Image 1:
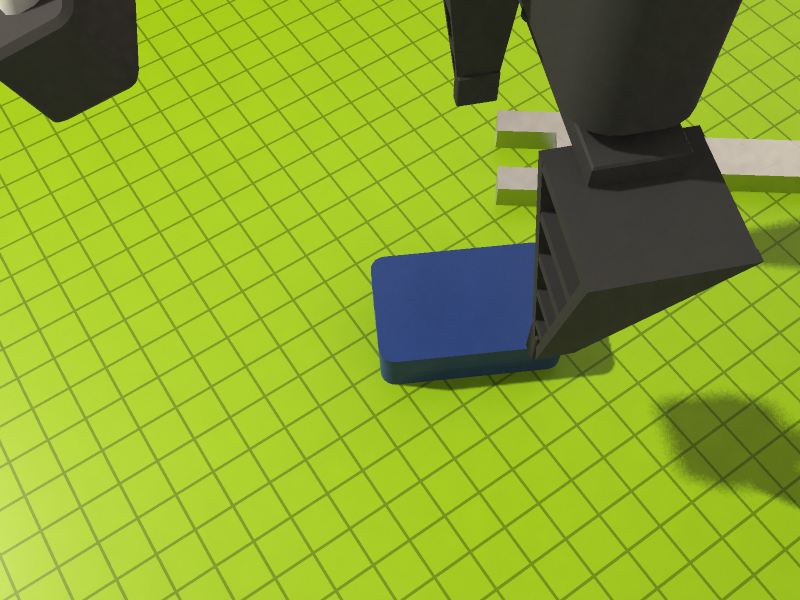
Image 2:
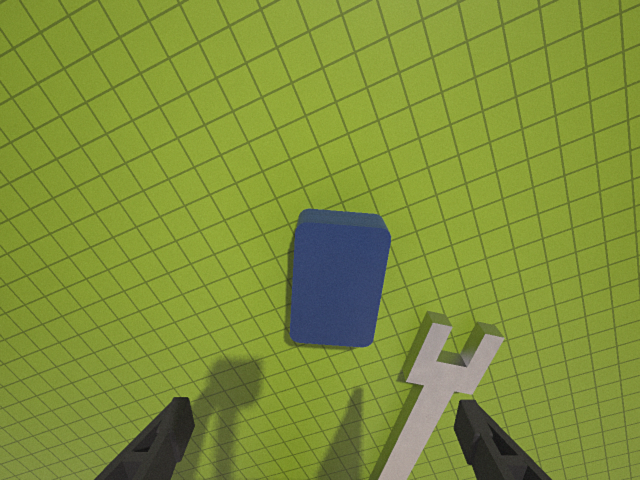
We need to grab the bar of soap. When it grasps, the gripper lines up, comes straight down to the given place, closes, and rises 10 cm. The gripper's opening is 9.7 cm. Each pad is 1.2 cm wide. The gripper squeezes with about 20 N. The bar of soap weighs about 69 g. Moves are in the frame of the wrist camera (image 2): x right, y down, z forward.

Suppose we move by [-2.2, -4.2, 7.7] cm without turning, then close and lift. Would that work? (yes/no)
no

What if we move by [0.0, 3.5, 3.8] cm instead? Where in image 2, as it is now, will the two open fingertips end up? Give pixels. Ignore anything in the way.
[222, 442] and [423, 444]

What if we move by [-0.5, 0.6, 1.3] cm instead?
[193, 409] and [431, 411]
